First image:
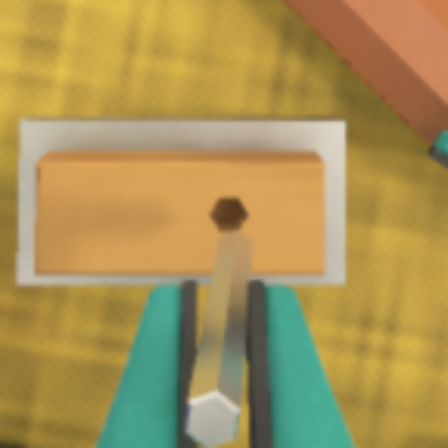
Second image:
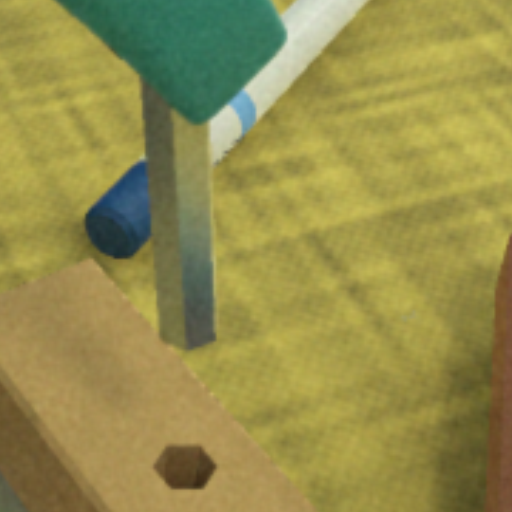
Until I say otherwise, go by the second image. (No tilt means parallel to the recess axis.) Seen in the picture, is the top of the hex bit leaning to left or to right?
left
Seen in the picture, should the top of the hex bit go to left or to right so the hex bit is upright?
right
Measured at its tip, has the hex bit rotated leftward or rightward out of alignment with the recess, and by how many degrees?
Rightward, 5.8°
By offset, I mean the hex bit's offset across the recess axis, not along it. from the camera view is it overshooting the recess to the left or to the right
to the left
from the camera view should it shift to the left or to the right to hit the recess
to the right
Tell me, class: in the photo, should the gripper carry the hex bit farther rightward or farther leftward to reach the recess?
It should carry it farther rightward.
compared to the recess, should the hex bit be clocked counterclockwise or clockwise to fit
clockwise
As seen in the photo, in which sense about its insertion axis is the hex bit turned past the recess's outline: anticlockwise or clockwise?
anticlockwise
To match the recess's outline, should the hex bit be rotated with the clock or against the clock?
with
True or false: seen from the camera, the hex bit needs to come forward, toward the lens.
False
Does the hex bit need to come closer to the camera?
No.
